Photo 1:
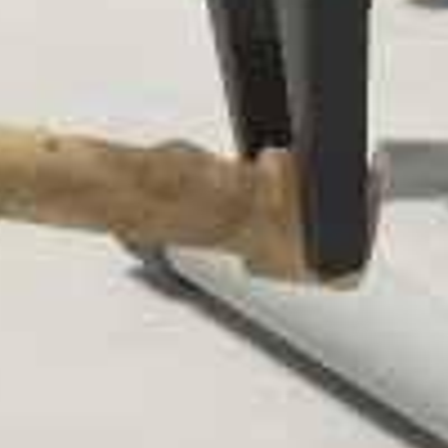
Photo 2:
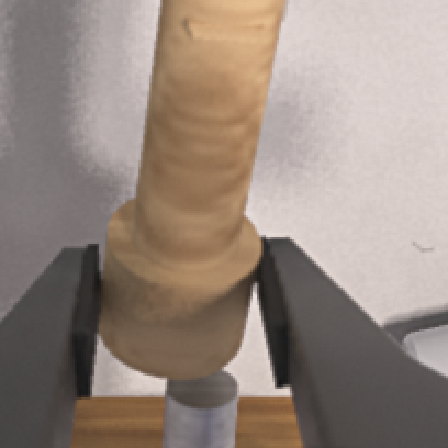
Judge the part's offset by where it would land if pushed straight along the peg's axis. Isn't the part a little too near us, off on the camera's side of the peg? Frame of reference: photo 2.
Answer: No

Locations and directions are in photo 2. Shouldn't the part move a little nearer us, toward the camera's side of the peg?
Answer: Yes

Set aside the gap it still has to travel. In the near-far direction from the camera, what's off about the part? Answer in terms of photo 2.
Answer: It's too far from the camera.

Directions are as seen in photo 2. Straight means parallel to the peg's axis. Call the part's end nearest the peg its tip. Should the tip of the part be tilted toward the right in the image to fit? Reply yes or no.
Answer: yes

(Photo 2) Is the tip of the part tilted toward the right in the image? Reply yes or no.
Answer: no

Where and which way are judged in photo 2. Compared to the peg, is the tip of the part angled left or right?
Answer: Left.

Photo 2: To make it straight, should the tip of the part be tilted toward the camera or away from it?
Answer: The tip should be tilted 9° toward the camera.

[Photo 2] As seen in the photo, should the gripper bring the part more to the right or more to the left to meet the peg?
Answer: It should bring it more to the right.

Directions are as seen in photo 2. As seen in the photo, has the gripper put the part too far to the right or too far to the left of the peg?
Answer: It has put it too far to the left.

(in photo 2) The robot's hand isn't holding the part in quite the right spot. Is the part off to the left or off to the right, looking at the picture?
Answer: It's off to the left.
